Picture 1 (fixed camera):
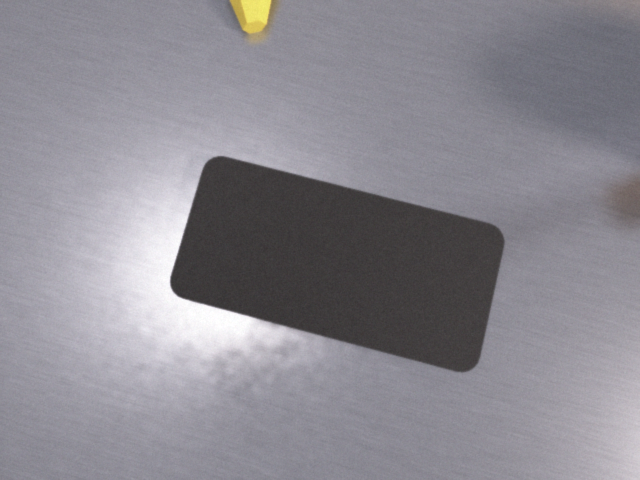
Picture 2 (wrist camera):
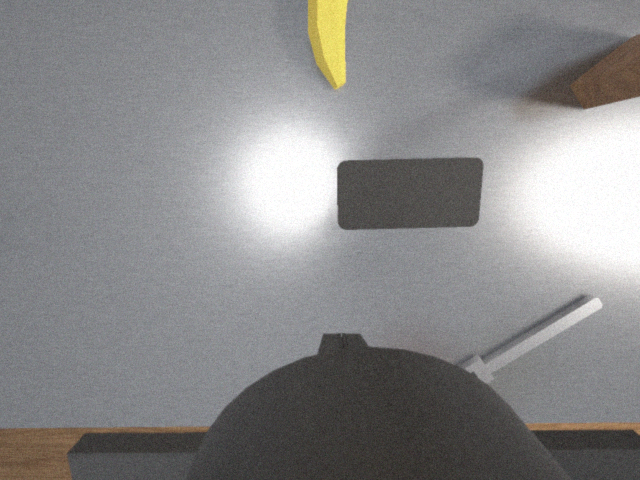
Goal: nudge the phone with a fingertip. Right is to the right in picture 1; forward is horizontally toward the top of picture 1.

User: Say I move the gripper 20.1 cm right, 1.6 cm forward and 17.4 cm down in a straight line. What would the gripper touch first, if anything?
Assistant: Nothing
